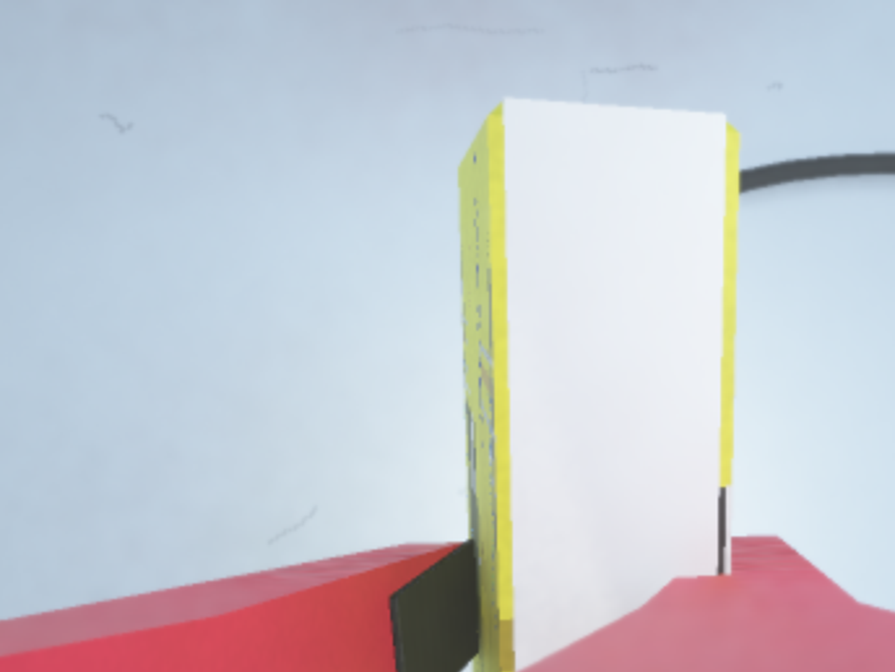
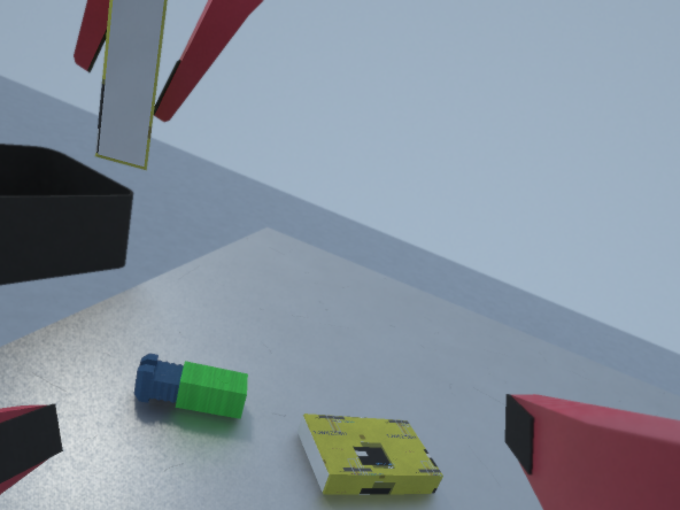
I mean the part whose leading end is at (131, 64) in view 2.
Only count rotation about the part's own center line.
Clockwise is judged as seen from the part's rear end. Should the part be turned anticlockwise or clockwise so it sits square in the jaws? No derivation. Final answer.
Anticlockwise

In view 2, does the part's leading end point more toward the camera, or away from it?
Toward

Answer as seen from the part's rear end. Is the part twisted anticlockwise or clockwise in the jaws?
Clockwise
